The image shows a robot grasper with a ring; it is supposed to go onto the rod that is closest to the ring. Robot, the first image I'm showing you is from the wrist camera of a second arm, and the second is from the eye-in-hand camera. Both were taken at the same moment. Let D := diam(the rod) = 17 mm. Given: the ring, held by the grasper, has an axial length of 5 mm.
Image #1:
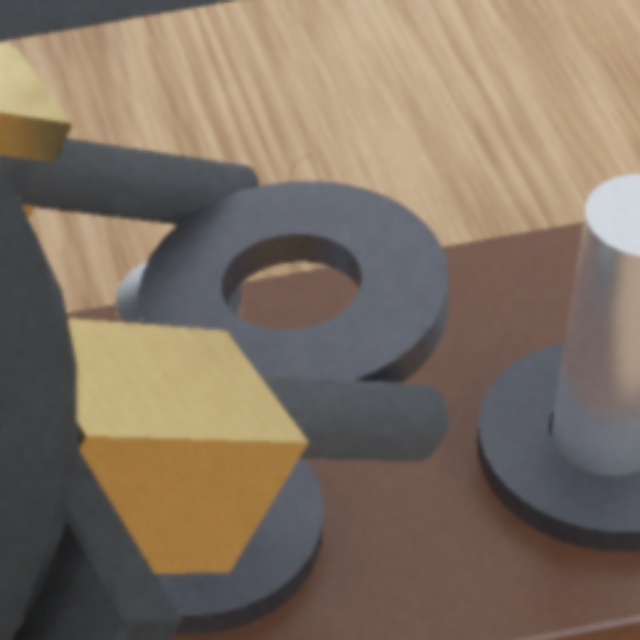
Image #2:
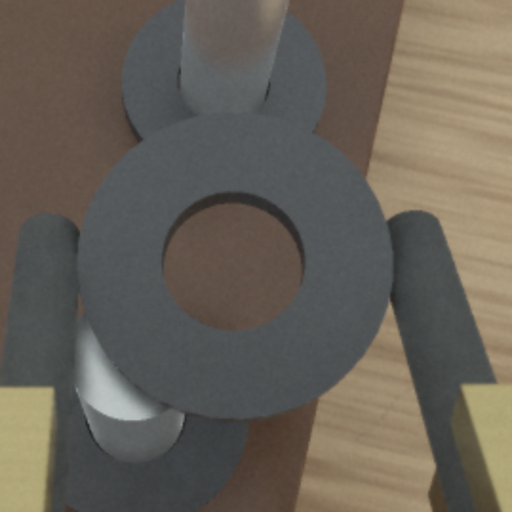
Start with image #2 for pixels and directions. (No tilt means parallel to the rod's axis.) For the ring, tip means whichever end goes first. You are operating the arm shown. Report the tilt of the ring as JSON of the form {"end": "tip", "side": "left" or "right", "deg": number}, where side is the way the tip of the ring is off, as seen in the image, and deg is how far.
{"end": "tip", "side": "right", "deg": 3.5}
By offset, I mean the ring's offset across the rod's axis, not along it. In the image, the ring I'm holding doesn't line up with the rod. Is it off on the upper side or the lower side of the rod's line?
upper
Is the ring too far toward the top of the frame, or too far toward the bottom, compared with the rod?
Too far toward the top
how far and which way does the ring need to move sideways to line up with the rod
13.1 mm left
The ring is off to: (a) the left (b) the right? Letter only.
b
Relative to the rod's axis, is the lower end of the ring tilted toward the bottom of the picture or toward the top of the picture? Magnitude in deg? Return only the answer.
up, 3.6 degrees
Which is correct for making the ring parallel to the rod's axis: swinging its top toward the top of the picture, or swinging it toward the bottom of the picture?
up
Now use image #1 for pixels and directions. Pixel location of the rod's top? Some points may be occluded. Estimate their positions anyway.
(178, 297)
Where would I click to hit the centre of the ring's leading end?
(294, 309)
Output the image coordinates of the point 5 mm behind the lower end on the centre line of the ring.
(291, 281)
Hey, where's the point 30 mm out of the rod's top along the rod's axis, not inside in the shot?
(165, 123)
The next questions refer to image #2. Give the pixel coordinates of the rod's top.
(132, 355)
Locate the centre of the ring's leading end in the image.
(232, 269)
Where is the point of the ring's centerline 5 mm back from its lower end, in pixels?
(233, 260)
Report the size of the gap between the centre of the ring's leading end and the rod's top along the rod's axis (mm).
4.1 mm
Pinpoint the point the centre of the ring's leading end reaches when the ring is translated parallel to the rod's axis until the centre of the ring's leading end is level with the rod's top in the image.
(229, 278)
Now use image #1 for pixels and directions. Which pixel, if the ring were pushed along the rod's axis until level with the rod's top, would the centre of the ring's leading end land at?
(294, 331)
